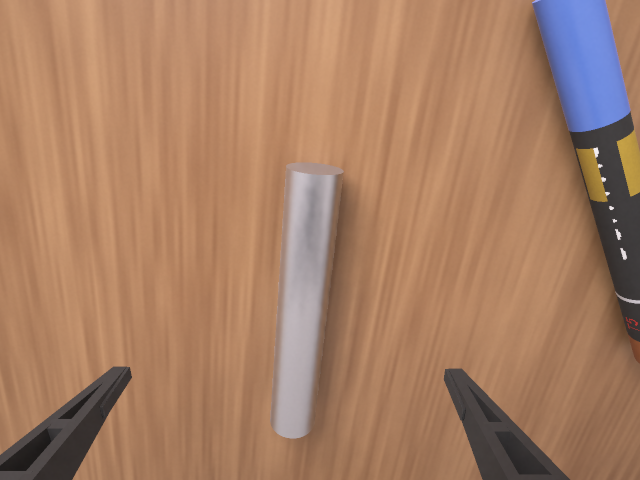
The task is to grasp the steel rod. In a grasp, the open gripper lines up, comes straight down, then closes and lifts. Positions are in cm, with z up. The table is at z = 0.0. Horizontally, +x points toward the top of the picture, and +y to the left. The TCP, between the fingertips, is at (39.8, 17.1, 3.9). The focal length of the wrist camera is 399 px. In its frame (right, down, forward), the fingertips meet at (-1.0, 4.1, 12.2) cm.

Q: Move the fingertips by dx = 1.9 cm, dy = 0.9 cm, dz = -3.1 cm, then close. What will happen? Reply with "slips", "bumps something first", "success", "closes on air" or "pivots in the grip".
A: success
